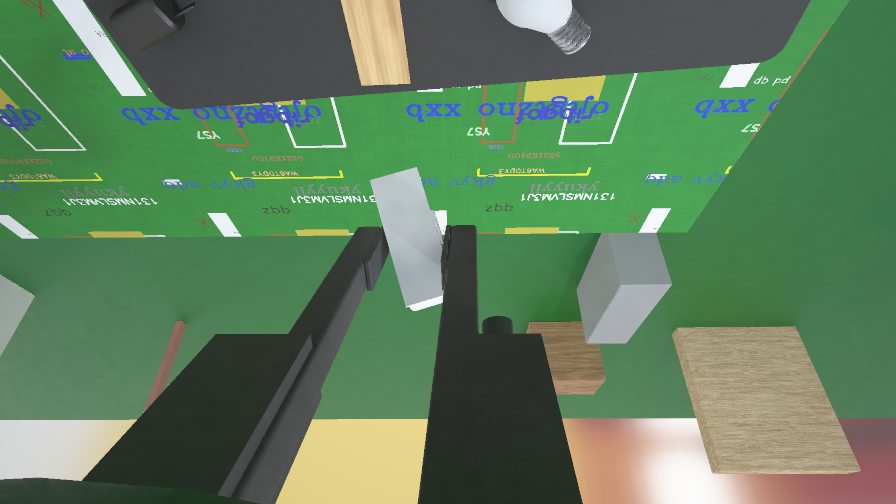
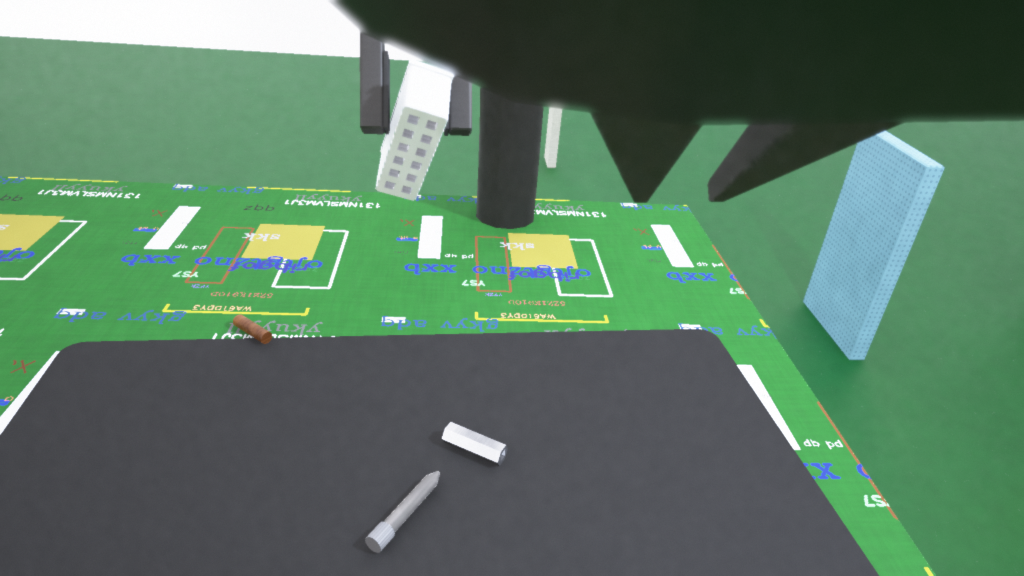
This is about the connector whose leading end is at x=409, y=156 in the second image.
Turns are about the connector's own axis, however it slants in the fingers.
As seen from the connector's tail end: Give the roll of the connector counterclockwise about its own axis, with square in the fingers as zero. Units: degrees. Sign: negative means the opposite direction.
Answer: 17

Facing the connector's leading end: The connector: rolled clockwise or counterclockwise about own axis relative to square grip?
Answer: clockwise

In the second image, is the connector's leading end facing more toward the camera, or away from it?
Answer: toward

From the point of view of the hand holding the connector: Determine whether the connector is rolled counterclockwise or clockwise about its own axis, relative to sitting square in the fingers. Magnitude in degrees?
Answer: counterclockwise, 17°

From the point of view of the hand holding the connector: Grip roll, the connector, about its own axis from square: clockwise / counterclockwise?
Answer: counterclockwise
